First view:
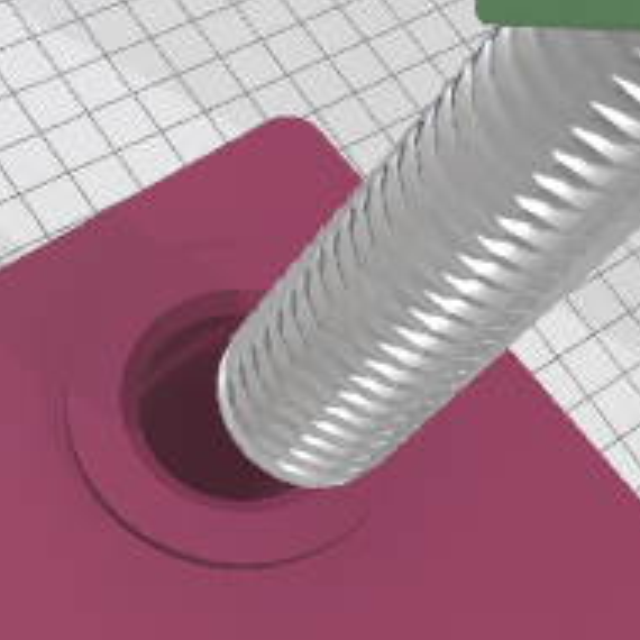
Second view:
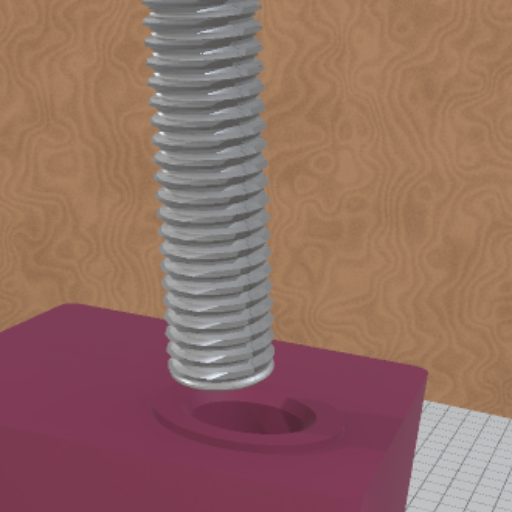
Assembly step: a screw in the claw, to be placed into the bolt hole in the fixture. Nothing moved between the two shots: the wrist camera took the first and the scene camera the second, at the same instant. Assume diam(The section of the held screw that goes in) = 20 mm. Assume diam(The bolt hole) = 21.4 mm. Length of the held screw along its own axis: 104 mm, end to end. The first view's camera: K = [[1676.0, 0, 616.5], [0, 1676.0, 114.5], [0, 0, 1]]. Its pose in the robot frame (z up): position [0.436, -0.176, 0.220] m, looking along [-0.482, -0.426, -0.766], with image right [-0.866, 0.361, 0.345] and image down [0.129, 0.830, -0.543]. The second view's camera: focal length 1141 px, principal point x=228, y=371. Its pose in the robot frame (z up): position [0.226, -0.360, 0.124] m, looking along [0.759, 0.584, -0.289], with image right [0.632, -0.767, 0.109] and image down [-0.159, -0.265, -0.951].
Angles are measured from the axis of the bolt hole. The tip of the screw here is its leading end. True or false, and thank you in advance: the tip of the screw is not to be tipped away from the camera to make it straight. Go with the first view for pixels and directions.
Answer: False

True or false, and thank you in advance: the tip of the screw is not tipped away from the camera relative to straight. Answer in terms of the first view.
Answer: True

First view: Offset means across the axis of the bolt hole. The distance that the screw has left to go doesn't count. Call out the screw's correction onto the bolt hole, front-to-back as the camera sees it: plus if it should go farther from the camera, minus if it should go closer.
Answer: +1.2 mm

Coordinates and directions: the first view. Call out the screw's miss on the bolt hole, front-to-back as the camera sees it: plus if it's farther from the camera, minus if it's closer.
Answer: -1.2 mm

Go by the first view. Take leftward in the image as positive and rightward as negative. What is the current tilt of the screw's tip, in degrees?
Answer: 10°

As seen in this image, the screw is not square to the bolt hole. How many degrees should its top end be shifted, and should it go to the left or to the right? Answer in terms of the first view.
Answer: 10 degrees, to the left

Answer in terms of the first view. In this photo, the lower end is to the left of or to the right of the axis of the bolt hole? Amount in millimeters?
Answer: 5.8 mm right
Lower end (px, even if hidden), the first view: x=305, y=399
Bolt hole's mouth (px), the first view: x=244, y=397
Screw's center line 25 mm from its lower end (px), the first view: x=414, y=287
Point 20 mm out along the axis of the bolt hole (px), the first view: x=281, y=310
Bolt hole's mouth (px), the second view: x=249, y=410
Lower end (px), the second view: x=222, y=370
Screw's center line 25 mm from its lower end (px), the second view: x=214, y=240
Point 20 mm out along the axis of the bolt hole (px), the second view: x=261, y=306
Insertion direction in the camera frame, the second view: [-0.11, 0.95, 0.29]
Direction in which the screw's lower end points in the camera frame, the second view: [0.05, 0.91, 0.41]
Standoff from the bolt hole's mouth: 7.2 mm
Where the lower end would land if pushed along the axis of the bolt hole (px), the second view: x=217, y=406
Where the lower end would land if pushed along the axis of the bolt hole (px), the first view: x=291, y=428

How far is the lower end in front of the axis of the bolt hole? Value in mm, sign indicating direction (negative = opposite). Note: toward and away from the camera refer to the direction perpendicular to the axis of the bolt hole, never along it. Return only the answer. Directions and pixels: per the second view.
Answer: +0.3
